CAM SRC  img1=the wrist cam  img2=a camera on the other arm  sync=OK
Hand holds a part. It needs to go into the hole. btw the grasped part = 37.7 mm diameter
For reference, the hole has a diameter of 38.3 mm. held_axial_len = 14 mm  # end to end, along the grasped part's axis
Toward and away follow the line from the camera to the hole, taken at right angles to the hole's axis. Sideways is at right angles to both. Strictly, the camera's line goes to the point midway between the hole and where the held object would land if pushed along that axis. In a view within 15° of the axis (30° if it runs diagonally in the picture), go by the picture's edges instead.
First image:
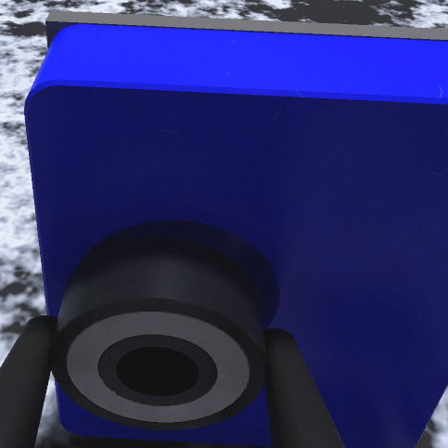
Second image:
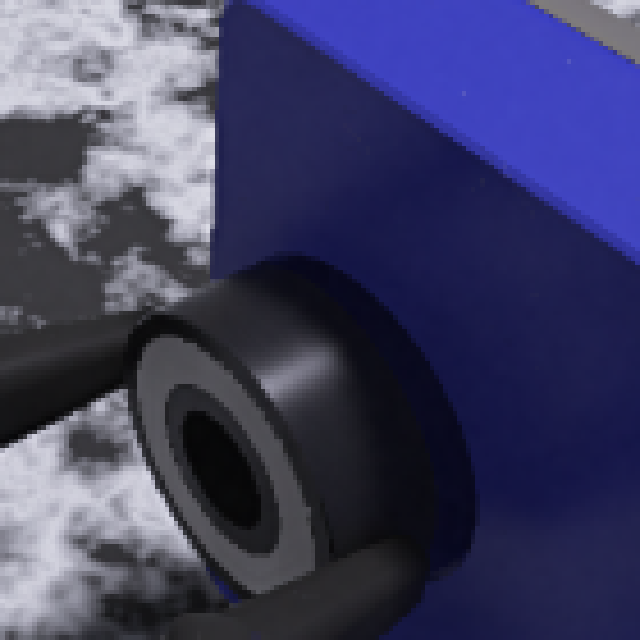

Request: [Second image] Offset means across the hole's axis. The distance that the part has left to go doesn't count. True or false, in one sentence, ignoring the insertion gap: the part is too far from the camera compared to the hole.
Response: True, it is too far from the camera.
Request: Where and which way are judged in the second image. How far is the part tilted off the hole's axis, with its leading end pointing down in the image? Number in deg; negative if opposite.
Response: 0.0
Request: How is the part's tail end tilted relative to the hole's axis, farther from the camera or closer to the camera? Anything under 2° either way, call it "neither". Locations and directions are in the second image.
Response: neither
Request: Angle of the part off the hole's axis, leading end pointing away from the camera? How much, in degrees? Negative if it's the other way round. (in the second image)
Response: -1.4
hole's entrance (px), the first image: (174, 298)
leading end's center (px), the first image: (161, 309)
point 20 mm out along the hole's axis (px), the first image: (172, 390)
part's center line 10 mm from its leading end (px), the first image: (158, 353)
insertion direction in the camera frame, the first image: [0.05, -0.59, 0.81]
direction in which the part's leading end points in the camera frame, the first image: [0.06, -0.60, 0.80]
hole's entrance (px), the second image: (346, 417)
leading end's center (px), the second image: (319, 417)
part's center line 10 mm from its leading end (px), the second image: (248, 454)
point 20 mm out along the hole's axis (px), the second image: (204, 492)
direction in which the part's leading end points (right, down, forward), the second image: [0.87, -0.36, 0.34]
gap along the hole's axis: 2 mm
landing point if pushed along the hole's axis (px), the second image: (331, 411)
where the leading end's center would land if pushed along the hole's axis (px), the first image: (162, 302)
